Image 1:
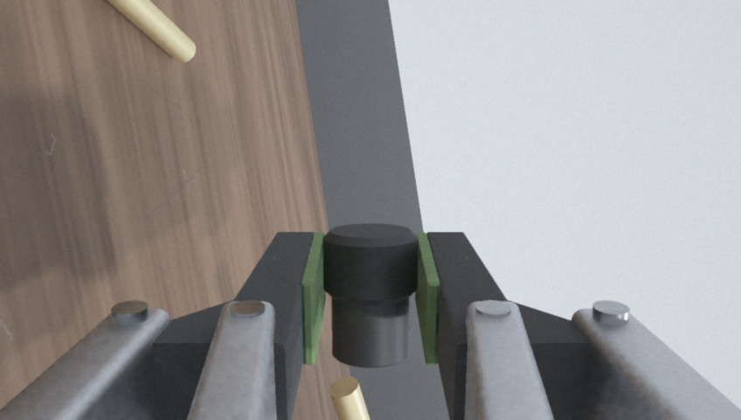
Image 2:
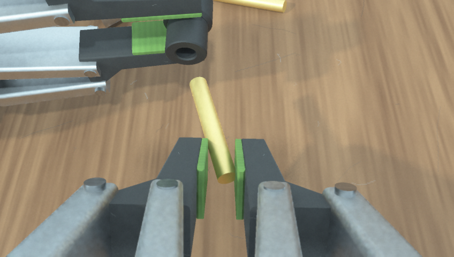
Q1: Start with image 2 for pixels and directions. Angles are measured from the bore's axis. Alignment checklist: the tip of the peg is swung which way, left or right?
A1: left
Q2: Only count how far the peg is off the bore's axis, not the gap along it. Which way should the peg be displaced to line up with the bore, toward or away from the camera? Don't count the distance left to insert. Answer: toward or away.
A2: toward
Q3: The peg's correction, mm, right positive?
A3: -5 mm
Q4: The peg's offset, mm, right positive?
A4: 5 mm
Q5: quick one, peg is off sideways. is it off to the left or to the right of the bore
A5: to the right
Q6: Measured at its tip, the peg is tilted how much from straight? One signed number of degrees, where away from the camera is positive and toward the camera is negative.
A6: +15°
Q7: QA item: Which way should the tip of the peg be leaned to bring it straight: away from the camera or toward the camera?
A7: The tip should be leaned 15° toward the camera.
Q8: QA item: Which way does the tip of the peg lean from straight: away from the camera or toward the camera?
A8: The tip leans 15° away from the camera.
